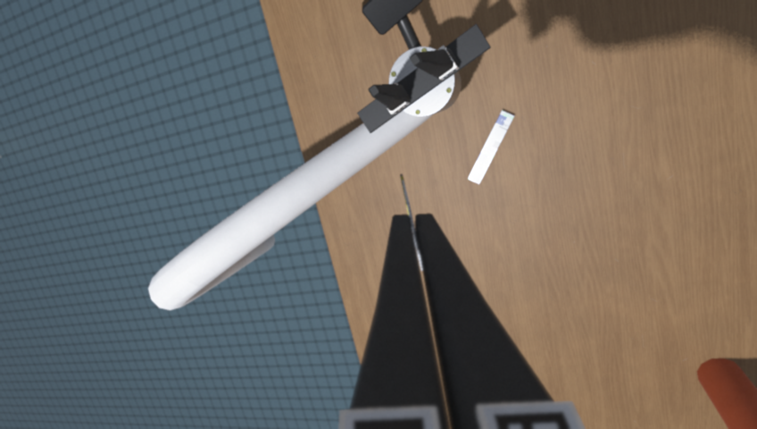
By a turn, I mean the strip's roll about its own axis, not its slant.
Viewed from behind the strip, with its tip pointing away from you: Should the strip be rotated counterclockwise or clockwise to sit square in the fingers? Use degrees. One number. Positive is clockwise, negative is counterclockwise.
11

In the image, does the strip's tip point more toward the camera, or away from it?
Away

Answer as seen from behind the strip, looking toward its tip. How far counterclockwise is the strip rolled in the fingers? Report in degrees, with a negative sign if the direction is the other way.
11
